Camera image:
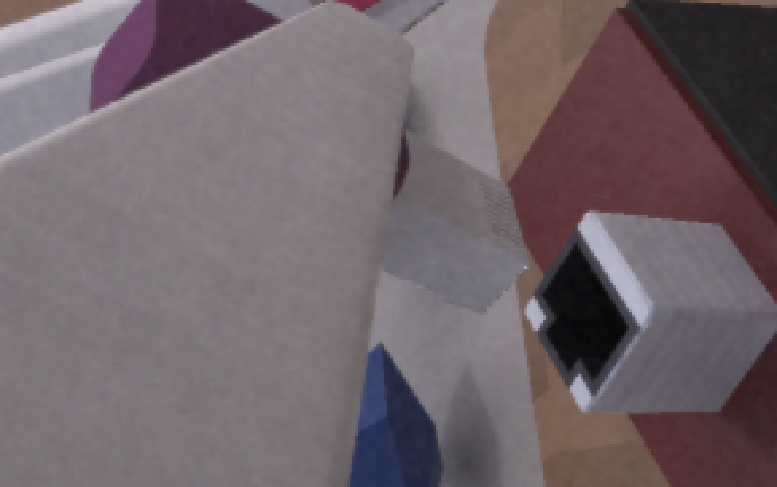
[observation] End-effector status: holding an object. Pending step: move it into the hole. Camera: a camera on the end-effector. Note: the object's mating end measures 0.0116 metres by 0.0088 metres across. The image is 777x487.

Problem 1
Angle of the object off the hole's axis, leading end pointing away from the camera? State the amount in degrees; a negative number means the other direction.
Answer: -5
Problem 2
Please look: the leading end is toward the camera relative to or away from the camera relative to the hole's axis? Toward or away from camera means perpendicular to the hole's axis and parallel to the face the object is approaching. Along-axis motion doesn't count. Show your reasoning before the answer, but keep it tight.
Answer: Leading end at [497, 250], hole at [584, 310]
Gap along the axis ≈ 16.0 mm
Pushed straight in, it lands at [633, 261]
Its miss has a component of 44.8 px toward the camera
Scale that way ≈ 6.56 px/mm
Offset = 44.8 / 6.56 = 6.8 mm
Final answer: Toward
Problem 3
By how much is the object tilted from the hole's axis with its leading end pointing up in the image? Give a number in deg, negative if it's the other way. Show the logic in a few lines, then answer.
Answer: Leading end at [497, 250]
30 mm back along its center line: [198, 93]
If it were straight, that would be at [174, 224]
The difference has a component of 134.0 px up in the image
At about 12.85 px/mm, that's 134.0 / 12.85 = 10.4 mm
Its tail end leans asin(10.4 / 30) = 20° that way, so its leading end points down in the image
Final answer: -20
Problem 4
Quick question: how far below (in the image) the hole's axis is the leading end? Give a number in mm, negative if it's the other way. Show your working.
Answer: Leading end at [497, 250], hole at [584, 310]
Gap along the axis ≈ 16.0 mm
Pushed straight in, it lands at [633, 261]
Its miss has a component of 52.6 px up in the image
Scale that way ≈ 10.24 px/mm
Offset = 52.6 / 10.24 = 5.1 mm
Final answer: -5.1
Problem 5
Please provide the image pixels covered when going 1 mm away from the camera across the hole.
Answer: 6.4
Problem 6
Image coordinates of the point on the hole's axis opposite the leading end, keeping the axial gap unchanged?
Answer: [448, 303]
